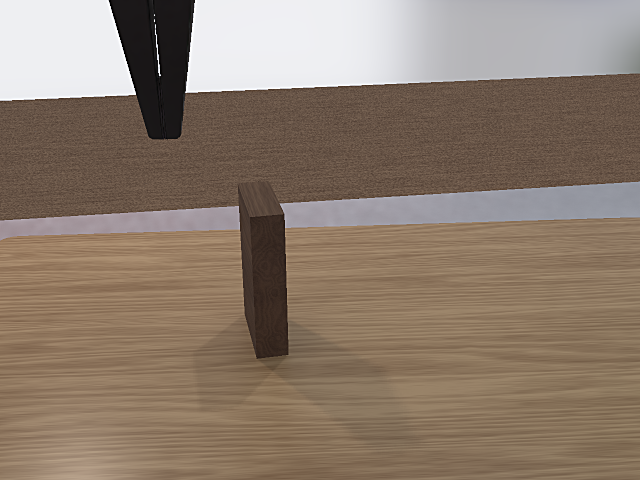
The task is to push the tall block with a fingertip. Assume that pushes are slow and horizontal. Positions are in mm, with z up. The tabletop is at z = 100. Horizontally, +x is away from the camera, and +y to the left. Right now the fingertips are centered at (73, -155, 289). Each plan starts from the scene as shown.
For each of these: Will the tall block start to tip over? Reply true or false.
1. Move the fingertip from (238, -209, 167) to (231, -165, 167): true
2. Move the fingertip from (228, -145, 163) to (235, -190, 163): true
